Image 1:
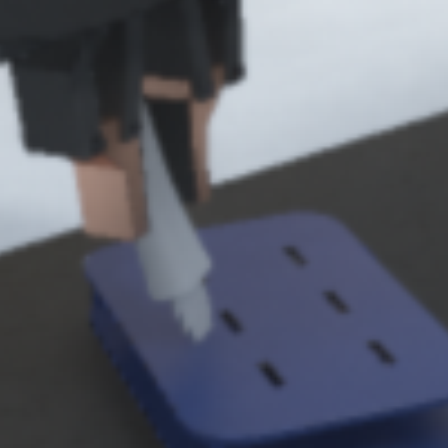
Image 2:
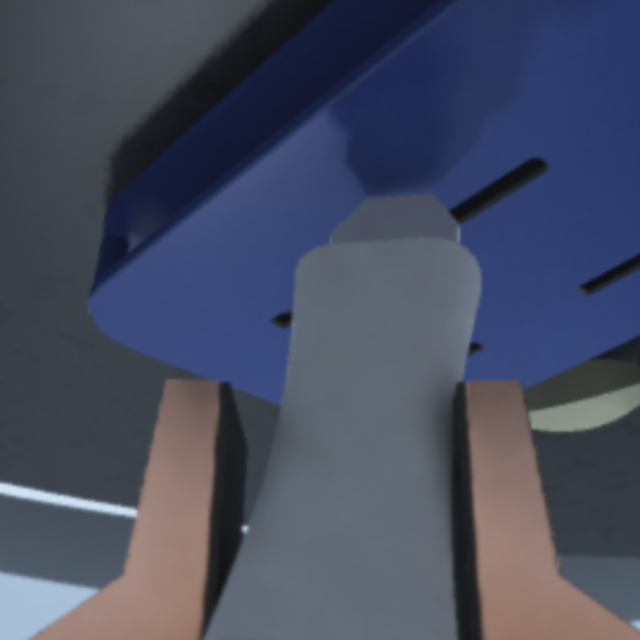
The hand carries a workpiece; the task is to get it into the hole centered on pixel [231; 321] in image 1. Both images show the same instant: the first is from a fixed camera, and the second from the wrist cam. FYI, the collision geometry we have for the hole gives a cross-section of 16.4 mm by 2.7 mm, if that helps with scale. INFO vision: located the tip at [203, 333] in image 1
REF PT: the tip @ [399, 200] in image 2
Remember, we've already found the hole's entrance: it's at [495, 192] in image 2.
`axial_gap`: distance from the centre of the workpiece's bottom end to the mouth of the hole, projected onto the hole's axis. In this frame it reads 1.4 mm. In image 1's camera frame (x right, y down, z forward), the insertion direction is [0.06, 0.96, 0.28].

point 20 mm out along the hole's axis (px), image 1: [224, 251]
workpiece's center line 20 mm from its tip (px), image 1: [176, 266]
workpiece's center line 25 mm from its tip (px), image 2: [379, 338]
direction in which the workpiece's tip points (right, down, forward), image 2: [0.12, -0.54, 0.83]
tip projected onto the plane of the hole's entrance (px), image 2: [399, 191]
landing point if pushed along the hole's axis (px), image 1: [204, 338]
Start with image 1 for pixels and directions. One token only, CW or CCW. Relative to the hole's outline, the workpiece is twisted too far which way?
CW
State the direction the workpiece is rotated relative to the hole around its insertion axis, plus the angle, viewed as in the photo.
clockwise, 37°
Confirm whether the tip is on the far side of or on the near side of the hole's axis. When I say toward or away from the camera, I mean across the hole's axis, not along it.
near side
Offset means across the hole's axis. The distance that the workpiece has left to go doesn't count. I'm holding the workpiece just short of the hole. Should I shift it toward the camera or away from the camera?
I should shift it away from the camera.
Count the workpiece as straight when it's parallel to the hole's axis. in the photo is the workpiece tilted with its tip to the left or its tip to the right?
right
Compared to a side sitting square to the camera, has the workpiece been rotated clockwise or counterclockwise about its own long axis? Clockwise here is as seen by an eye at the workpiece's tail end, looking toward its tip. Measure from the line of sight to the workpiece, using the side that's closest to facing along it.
clockwise
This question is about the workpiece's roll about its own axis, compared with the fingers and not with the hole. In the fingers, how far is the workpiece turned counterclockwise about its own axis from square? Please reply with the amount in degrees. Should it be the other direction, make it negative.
11
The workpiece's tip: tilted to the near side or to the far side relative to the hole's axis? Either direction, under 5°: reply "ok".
ok
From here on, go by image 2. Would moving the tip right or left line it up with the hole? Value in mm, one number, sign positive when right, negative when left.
12.6
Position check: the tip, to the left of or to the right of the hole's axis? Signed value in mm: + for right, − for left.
-12.6
